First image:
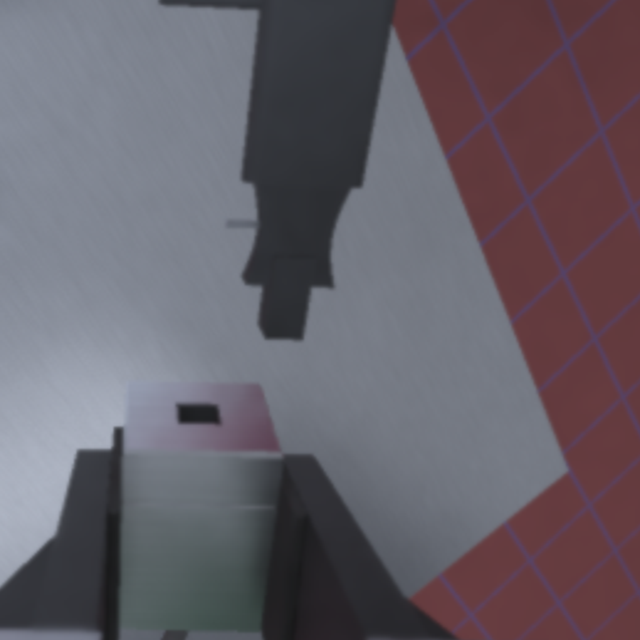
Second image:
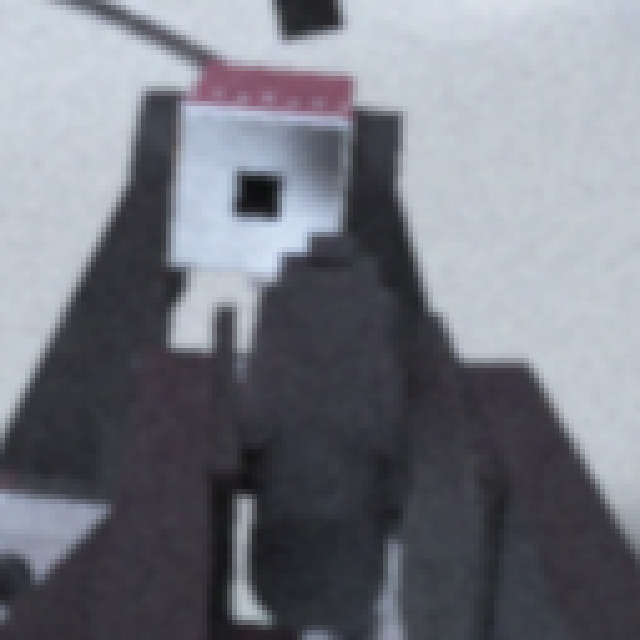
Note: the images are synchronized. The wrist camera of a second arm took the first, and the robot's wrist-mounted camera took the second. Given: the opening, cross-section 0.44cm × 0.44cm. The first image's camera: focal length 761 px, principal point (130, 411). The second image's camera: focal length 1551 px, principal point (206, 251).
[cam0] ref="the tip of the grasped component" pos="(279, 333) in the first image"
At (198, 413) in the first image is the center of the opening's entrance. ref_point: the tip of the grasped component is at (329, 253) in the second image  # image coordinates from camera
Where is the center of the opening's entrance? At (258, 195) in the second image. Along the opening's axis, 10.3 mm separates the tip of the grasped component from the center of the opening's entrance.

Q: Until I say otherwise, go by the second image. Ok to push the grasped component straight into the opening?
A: Not yet. Turn the grasped component 3 degrees clockwise, as seen from its tail end. Shift the grasped component 7 mm left and 1 mm toward the camera. Then slide it straight in.
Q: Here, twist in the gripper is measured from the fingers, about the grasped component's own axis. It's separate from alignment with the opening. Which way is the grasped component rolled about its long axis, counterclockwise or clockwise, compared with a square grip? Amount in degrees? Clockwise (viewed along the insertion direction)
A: Unclear from this view: somewhere between 15 degrees clockwise and 15 degrees counterclockwise. A closer look or another angle would help.
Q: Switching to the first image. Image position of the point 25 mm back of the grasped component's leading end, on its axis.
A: (319, 54)
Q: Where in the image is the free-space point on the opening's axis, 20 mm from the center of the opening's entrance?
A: (211, 228)
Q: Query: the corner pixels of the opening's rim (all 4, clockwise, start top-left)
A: (177, 403), (216, 404), (220, 424), (178, 423)
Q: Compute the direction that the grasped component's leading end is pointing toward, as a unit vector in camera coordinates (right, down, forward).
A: [-0.04, 0.88, 0.47]
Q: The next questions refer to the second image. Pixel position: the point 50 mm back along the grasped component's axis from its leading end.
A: (319, 496)
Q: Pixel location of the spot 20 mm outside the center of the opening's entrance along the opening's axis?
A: (238, 258)
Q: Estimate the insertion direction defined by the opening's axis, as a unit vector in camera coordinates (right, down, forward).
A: [0.11, -0.29, 0.95]
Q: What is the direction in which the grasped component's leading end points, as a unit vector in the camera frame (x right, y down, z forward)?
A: [0.09, -0.28, 0.96]
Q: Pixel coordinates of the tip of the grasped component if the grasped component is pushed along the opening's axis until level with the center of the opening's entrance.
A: (333, 221)
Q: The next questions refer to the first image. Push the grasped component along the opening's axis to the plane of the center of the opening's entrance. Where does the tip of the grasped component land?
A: (268, 423)
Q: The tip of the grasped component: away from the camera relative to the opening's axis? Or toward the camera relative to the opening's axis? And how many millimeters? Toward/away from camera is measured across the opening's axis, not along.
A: Toward, 1 mm
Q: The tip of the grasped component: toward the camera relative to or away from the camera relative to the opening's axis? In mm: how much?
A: Toward, 1 mm
